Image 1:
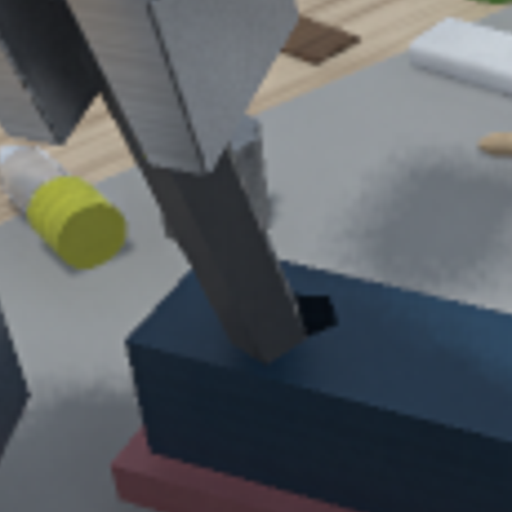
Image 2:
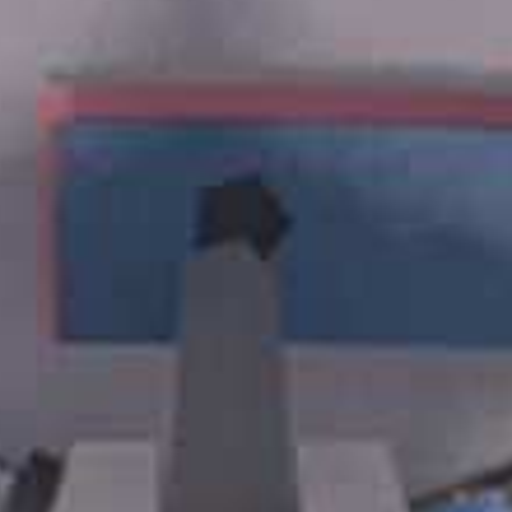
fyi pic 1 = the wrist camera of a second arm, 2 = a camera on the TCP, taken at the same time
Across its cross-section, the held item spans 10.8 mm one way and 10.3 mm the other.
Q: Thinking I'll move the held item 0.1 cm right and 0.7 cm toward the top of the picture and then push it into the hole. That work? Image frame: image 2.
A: No. Tilt the held item's back end 19° toward the top of the picture, pivoting on its tip. Then make that move, and guide it straight in.
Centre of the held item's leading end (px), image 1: (270, 330)
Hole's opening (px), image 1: (301, 315)
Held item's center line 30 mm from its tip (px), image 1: (208, 197)
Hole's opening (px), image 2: (240, 222)
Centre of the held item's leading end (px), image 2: (227, 282)
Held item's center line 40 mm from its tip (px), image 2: (225, 493)
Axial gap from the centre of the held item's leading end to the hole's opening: 0.2 cm
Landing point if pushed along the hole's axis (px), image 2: (227, 280)
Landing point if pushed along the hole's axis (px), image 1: (271, 340)
